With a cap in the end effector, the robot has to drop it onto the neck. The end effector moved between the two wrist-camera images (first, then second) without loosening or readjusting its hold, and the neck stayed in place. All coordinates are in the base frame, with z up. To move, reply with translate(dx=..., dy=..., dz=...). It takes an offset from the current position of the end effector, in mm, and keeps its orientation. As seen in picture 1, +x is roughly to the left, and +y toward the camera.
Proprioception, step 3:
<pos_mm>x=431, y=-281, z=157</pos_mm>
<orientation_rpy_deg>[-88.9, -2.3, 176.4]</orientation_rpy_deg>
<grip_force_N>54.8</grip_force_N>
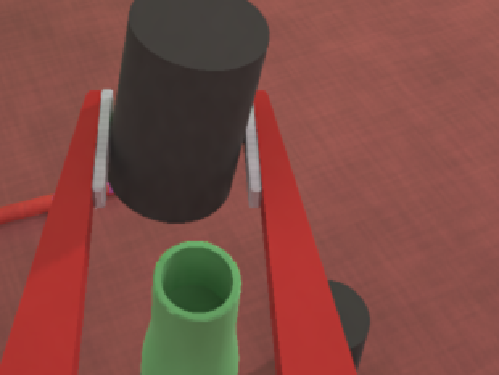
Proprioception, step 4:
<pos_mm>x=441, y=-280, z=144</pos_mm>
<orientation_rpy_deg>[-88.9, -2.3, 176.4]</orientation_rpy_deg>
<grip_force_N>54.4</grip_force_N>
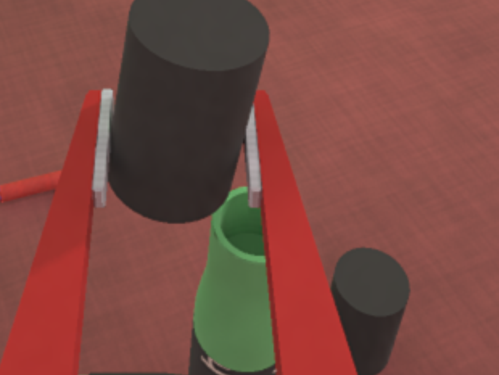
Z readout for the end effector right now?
144 mm
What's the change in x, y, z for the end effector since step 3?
x=10, y=1, z=-13
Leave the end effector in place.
translate(dx=0, dy=0, dz=0)
